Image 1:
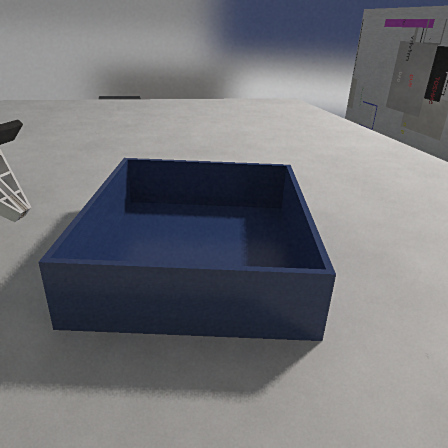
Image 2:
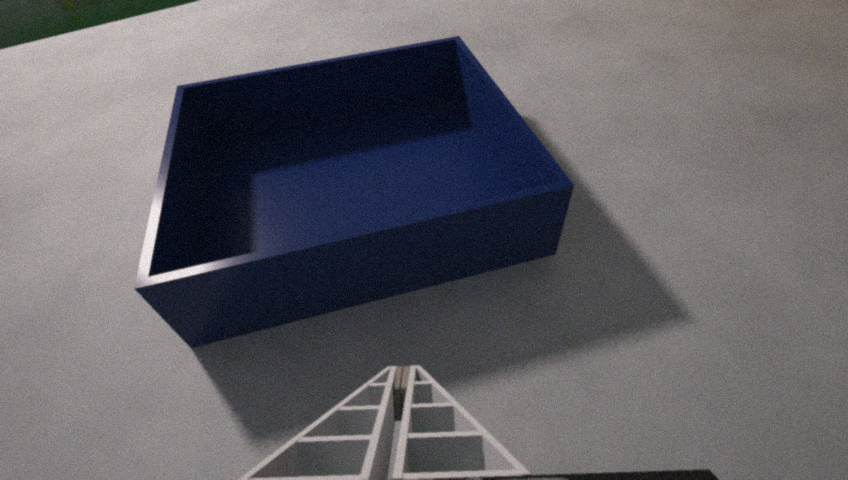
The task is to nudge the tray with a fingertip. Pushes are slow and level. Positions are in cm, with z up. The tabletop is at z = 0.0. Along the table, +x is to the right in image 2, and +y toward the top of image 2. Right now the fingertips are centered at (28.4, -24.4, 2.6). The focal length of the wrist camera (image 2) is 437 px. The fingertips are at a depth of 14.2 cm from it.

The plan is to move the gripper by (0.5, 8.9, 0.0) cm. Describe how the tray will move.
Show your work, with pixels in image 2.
The push goes from (404, 381) to (421, 195).
In image 2, it goes mostly up.
The center of mass is at (352, 174). Projected to the push's height, it's at (348, 156).
The push's line passes right of the center of mass.
Pushing up, right of the center of mass, turns it counterclockwise.
Answer: It slides, and turns counterclockwise by about 10° (seen from above).
